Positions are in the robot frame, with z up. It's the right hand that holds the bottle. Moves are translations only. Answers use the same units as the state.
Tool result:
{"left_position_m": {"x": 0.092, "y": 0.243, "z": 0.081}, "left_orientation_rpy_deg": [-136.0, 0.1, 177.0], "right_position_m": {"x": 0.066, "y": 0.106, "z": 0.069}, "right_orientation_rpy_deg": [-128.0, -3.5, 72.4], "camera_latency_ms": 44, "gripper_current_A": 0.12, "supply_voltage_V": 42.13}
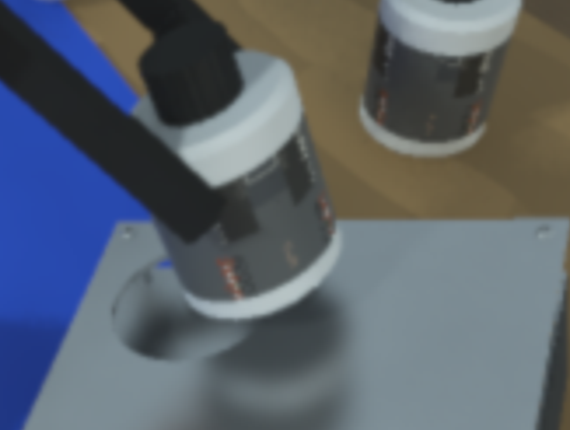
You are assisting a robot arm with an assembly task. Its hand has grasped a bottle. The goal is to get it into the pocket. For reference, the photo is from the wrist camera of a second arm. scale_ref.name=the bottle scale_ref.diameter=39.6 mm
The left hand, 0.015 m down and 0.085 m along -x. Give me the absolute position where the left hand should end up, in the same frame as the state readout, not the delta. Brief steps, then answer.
Now at {"x": 0.092, "y": 0.243, "z": 0.081}
Move by {"x": -0.085, "y": 0.000, "z": -0.015}
x: 0.092 - 0.085 = 0.007
y: 0.243 + 0.000 = 0.243
z: 0.081 - 0.015 = 0.066
=> {"x": 0.007, "y": 0.243, "z": 0.066}
